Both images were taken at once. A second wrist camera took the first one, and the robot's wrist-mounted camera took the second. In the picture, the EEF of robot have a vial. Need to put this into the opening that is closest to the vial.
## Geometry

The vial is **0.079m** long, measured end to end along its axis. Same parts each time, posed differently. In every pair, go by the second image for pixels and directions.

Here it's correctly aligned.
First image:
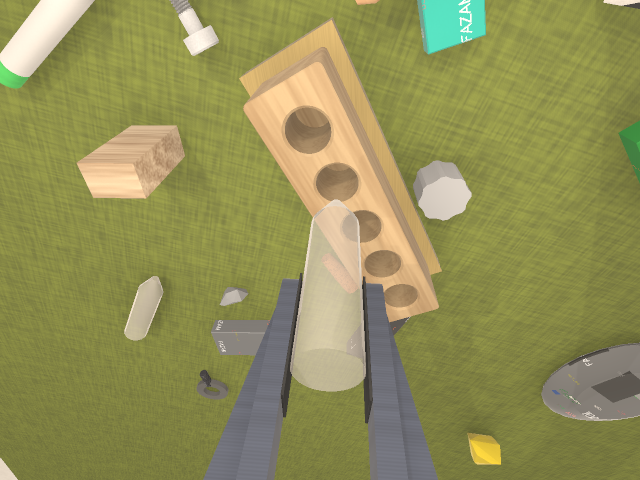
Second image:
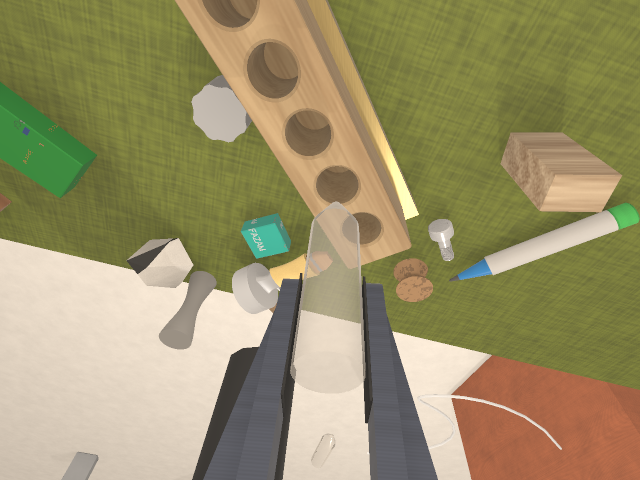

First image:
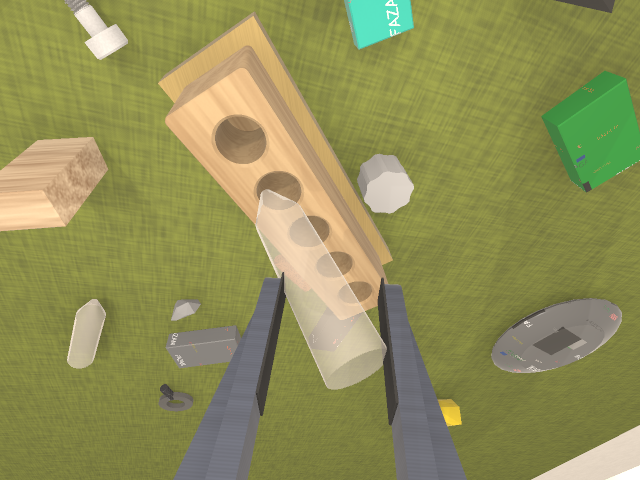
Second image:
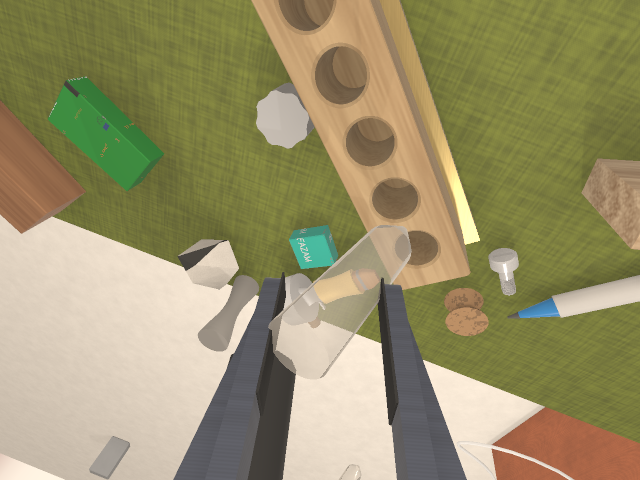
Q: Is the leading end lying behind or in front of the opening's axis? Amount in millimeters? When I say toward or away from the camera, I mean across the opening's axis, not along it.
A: 7.8 mm behind

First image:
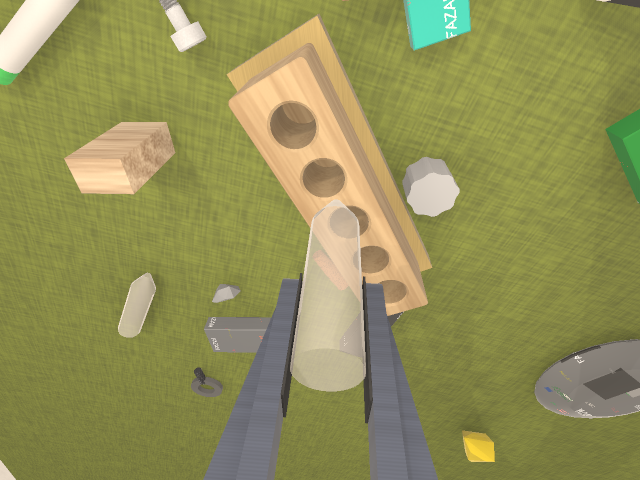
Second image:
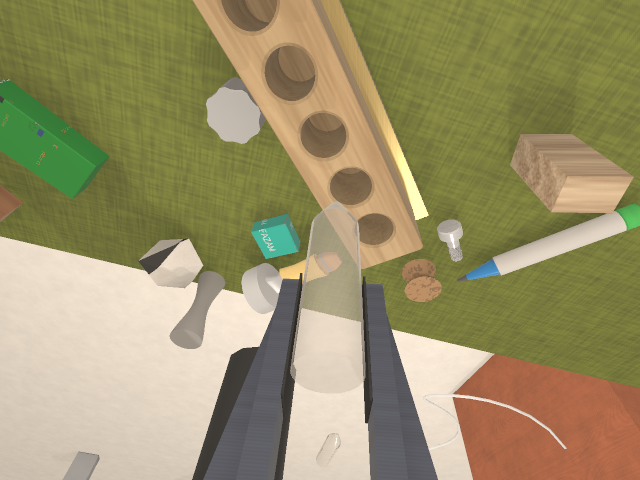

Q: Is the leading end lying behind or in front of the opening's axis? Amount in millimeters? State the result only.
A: 1.5 mm in front

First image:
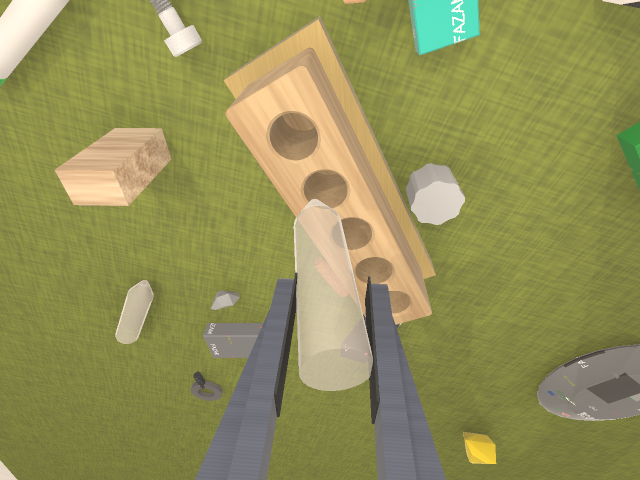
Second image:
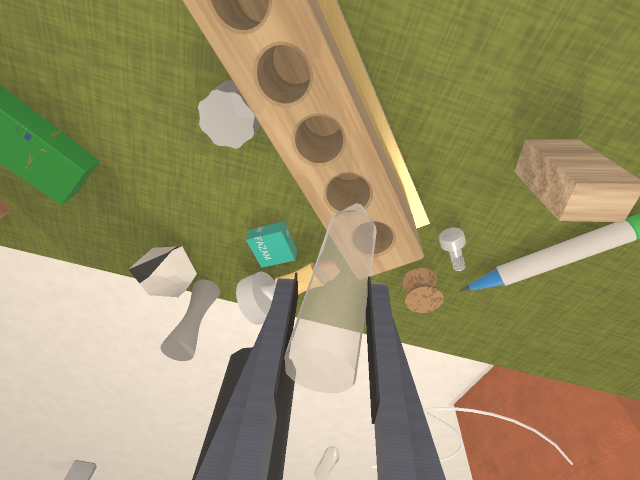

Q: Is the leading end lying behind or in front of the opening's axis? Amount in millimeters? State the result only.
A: 0.7 mm behind

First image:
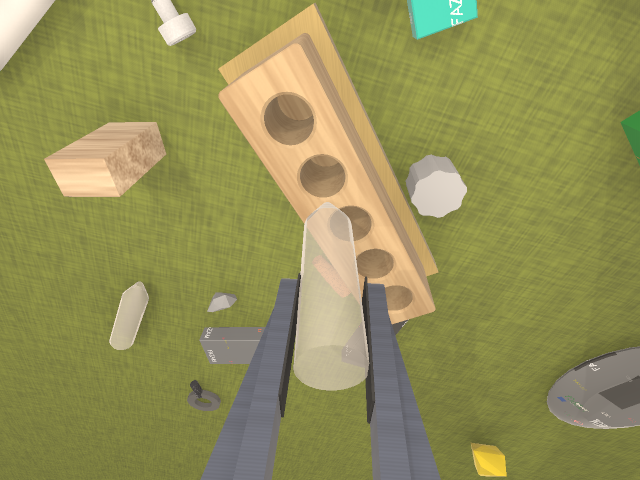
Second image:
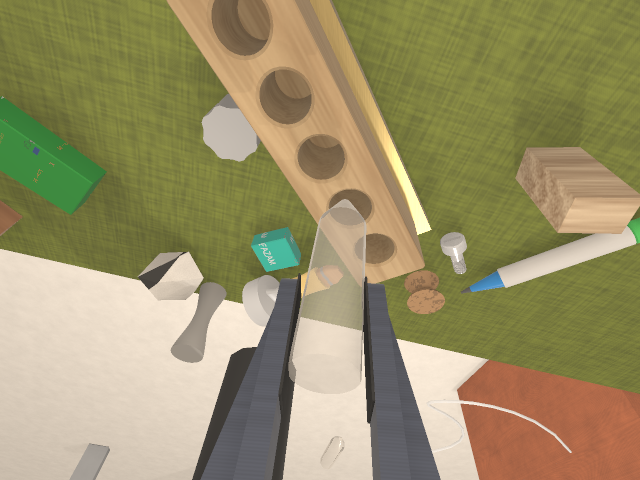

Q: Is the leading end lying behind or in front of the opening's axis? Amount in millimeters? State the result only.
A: 8.9 mm in front
